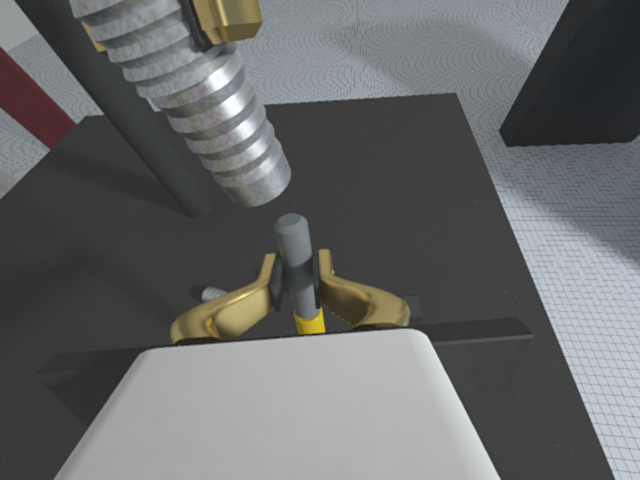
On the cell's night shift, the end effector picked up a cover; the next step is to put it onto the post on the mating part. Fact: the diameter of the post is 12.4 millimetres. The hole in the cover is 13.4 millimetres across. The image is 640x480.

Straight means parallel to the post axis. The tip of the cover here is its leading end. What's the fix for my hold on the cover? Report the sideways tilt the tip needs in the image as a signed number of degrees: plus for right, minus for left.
-13°

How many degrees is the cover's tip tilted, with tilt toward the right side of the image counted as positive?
13°

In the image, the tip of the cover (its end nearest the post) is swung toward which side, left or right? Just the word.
right

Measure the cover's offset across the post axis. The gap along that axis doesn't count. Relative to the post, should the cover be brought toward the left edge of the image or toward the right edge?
It should be brought toward the right edge.

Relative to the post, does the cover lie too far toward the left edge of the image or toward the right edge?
It lies too far toward the left edge.

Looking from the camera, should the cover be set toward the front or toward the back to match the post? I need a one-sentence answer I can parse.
It should be set toward the front.

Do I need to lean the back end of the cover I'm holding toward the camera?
No.

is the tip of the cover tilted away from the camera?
yes
